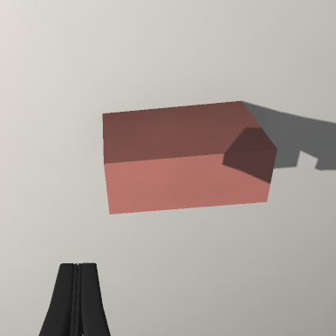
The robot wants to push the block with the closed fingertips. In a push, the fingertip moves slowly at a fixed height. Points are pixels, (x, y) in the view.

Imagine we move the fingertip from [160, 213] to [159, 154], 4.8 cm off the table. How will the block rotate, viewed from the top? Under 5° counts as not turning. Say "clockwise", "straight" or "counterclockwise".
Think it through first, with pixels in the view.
In the view, it goes mostly up.
The center of mass is at [179, 154]. Projected to the push's height, it's at [181, 162].
The push's line passes left of the center of mass.
Pushing up, left of the center of mass, turns it clockwise.
Answer: clockwise
